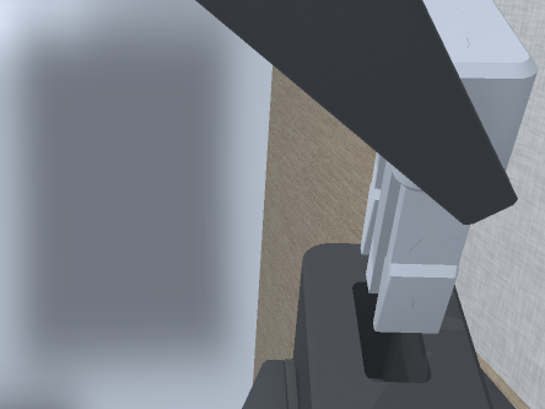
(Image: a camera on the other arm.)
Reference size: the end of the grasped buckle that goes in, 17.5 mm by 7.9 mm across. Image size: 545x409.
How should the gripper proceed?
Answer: It's lined up and straight, so push it straight in.
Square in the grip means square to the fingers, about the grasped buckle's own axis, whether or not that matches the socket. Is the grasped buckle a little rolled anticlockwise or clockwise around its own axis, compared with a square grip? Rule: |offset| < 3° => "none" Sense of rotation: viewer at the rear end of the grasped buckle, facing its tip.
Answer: none
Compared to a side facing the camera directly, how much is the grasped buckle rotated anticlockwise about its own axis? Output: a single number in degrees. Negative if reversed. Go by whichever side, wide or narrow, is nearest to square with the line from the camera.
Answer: 17
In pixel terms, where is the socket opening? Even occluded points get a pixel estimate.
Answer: [389, 328]
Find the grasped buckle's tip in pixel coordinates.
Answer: [397, 287]
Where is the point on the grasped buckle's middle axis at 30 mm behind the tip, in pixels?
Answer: [442, 83]
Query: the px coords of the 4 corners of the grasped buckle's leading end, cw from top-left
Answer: [360, 246], [416, 248], [439, 333], [374, 331]
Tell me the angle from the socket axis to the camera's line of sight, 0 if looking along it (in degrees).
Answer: 43°
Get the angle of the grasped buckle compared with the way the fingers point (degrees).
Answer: 37°
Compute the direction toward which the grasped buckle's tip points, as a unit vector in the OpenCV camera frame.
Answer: [0.00, 0.77, 0.63]
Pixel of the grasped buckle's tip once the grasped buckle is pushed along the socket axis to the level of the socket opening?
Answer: [388, 327]
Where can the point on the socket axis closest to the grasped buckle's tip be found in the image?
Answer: [398, 288]
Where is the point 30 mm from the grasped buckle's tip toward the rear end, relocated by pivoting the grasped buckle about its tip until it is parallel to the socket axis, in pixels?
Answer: [442, 83]
